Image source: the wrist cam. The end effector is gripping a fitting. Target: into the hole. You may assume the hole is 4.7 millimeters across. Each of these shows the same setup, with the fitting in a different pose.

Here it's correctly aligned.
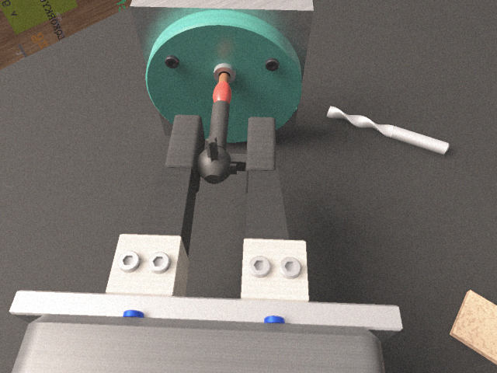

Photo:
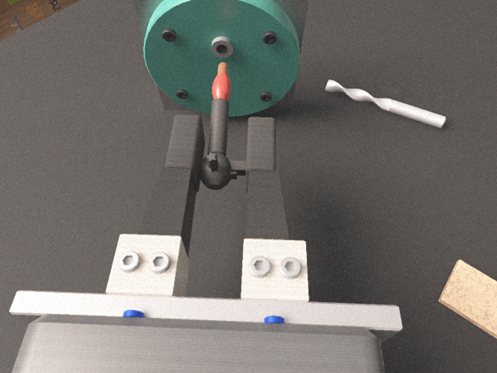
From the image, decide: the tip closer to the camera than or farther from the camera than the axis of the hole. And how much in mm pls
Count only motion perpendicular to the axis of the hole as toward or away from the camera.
closer, 1.2 mm
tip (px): (223, 65)
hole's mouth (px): (222, 49)
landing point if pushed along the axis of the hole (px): (225, 47)

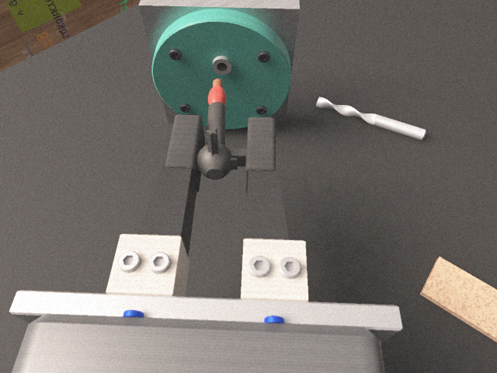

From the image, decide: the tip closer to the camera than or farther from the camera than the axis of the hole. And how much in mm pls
closer, 7.7 mm
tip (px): (217, 82)
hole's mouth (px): (221, 67)
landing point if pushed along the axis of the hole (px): (221, 52)

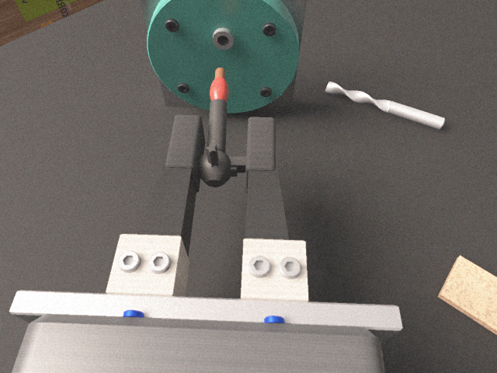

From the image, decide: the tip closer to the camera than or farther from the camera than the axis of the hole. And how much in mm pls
farther, 2.5 mm
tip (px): (220, 70)
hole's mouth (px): (223, 40)
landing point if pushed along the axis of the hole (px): (224, 46)

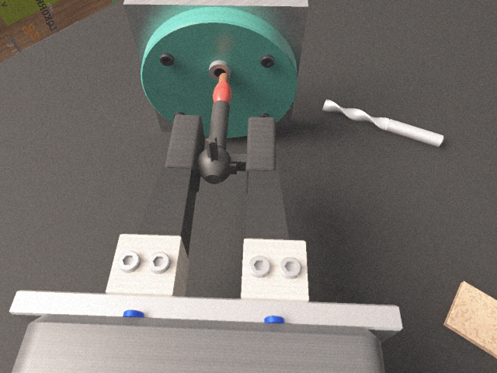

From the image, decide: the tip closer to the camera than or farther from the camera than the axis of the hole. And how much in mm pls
farther, 0.6 mm
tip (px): (224, 76)
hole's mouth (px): (219, 73)
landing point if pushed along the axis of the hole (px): (224, 74)
